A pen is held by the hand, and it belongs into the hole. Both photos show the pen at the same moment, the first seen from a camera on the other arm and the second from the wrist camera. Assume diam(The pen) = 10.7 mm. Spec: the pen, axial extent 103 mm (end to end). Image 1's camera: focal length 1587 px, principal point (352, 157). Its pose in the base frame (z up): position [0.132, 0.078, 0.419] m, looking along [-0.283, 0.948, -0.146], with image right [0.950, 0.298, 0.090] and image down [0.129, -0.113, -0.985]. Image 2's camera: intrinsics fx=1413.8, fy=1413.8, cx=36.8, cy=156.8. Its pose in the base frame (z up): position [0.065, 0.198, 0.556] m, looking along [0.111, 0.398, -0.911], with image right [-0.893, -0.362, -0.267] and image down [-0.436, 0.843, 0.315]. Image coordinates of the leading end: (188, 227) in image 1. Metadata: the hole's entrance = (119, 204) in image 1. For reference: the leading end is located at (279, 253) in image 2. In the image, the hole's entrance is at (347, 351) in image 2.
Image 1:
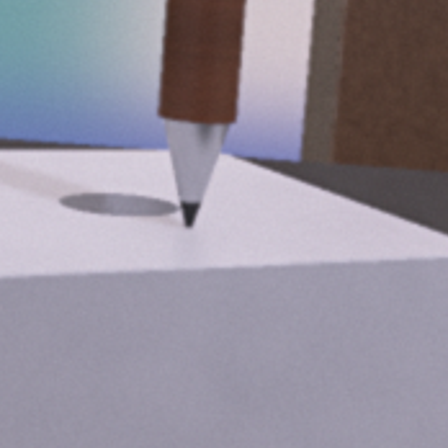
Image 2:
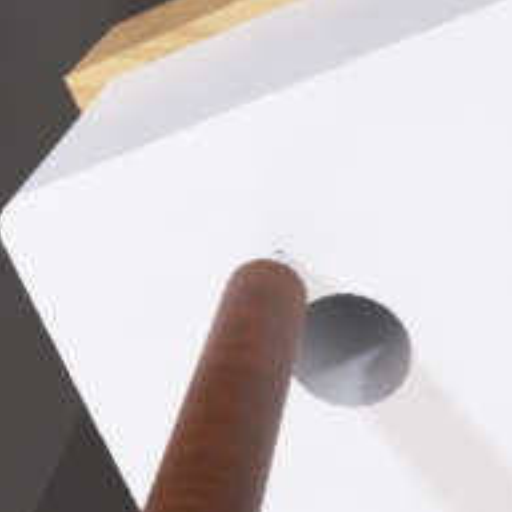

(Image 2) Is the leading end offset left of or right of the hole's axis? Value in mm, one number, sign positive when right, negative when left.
-11.8
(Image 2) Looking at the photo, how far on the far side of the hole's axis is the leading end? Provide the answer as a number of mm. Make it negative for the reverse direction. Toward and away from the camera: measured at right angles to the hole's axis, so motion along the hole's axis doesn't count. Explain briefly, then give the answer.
Image 2: leading end at (279, 253), hole at (347, 351)
Image 1: leading end at (188, 227), hole at (119, 204)
Let g be the gap along the axis, d the offset away from image 2's camera, and s the offset to the right in image 2
s ≈ -11.8 mm
In image 2 it looks -11.4 mm out along the axis: 0.44 g + 0.89 d + 0.06 s = -11.4
In image 1 it looks -2.5 mm out along the axis: 0.98 g + 0.18 d + 0.03 s = -2.5
Solving: g = 0.0 mm, d = -12.0 mm
Final answer: -12.0
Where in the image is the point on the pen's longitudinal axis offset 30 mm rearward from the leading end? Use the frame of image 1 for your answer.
(205, 5)
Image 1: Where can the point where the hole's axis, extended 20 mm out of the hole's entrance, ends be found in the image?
(129, 65)
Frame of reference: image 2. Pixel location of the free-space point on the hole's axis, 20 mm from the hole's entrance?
(336, 421)
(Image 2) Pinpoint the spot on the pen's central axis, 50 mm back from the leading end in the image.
(225, 434)
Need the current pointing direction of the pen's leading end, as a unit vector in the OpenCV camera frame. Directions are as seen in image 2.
[0.27, -0.31, 0.91]
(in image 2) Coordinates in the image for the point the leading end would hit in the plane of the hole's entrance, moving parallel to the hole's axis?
(279, 253)
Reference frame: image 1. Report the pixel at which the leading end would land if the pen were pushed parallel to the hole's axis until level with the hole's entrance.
(188, 228)
